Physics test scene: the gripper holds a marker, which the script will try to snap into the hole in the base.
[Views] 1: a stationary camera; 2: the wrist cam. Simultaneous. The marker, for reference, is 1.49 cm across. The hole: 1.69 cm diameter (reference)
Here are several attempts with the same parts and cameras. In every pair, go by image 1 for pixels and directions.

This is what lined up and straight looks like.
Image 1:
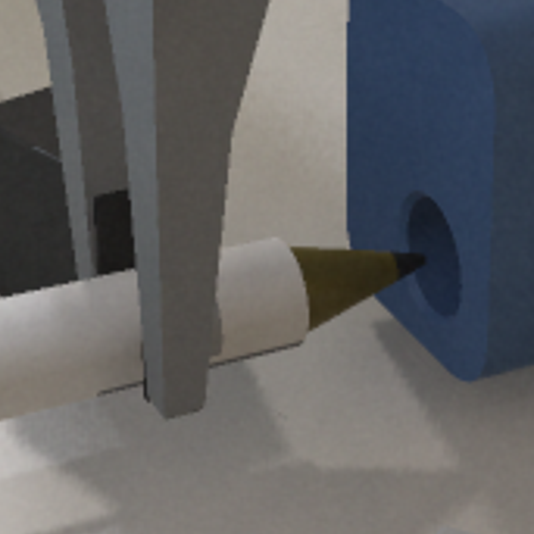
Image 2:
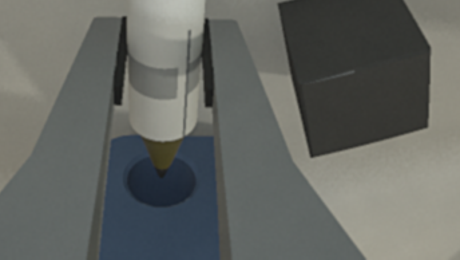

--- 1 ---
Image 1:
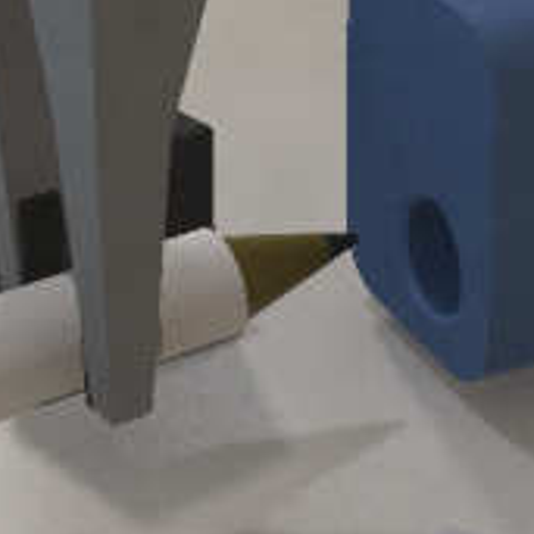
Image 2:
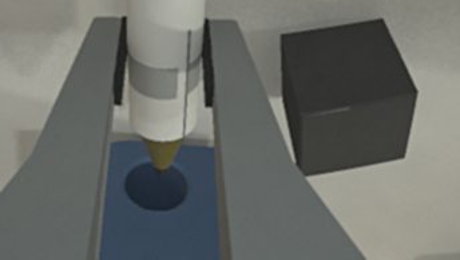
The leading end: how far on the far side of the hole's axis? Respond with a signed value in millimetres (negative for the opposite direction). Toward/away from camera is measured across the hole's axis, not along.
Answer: -3.2

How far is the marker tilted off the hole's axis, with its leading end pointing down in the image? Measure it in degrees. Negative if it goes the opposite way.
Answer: -5

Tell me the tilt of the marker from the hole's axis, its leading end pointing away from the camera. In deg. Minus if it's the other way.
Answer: 4

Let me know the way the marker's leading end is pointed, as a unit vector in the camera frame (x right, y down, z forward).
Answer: [0.80, -0.23, 0.55]

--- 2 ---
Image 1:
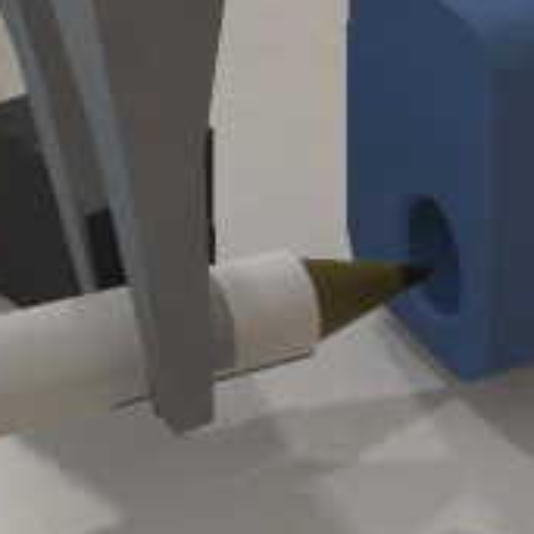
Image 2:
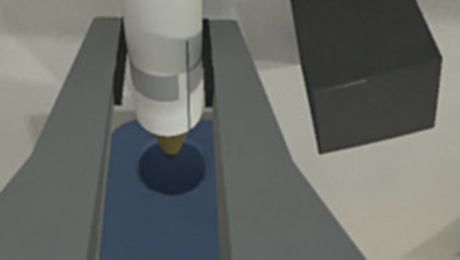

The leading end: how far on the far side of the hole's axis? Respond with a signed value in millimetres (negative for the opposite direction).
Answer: 0.9

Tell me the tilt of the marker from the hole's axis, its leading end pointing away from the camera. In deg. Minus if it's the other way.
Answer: 4

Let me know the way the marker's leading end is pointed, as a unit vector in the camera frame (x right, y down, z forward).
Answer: [0.83, -0.15, 0.54]

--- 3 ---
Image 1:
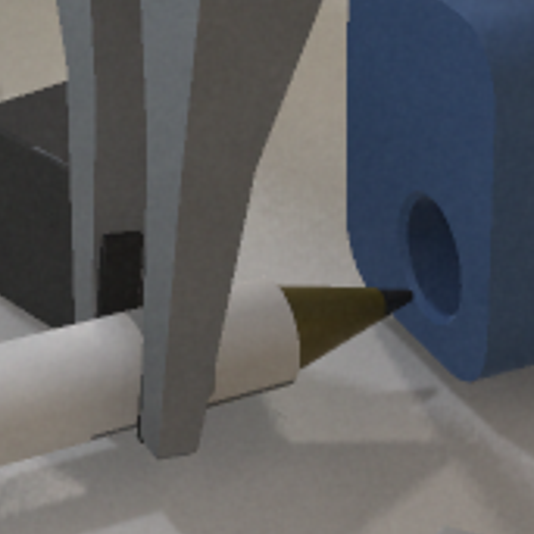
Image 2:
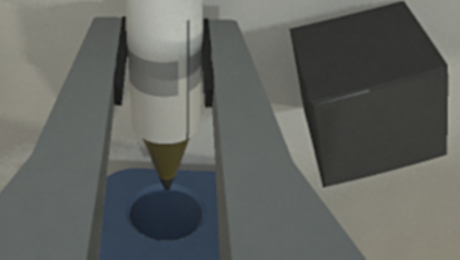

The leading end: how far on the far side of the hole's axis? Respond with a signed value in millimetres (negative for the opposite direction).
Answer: 2.6

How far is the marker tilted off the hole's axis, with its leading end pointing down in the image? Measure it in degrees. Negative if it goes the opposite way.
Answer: -1

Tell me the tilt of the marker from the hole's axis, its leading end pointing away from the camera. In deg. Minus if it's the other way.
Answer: 2

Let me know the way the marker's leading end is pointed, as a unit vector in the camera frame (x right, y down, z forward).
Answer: [0.84, -0.17, 0.51]

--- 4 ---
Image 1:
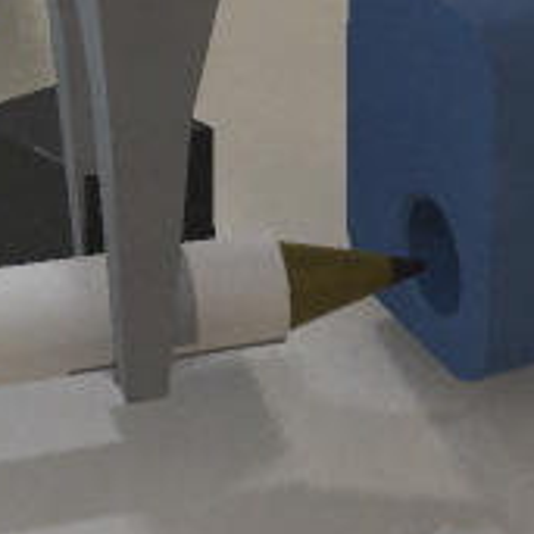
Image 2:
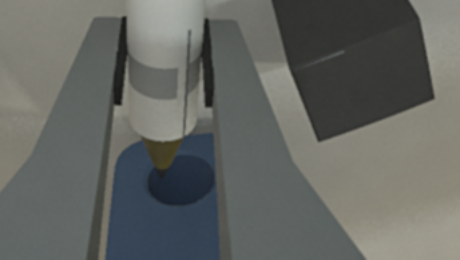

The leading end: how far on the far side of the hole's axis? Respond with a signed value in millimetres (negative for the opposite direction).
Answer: -4.5

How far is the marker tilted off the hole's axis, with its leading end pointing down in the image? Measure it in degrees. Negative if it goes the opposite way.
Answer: 5

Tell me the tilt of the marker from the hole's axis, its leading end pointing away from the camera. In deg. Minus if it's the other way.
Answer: -7

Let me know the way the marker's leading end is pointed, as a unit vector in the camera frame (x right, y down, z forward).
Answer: [0.93, -0.10, 0.36]
